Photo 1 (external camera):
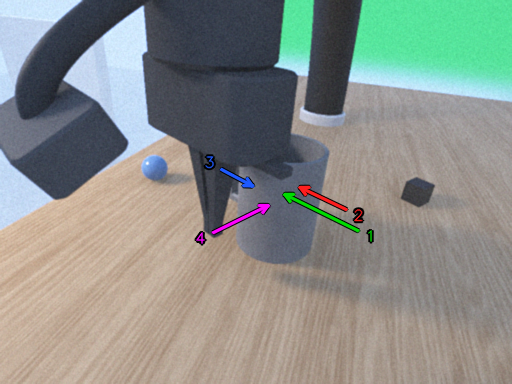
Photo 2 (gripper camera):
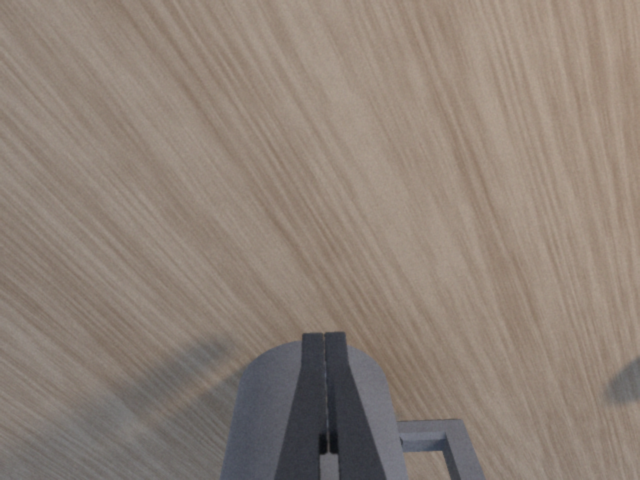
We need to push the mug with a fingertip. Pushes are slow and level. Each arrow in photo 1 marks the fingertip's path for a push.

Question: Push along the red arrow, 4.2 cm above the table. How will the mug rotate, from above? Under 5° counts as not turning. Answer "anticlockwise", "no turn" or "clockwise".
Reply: anticlockwise
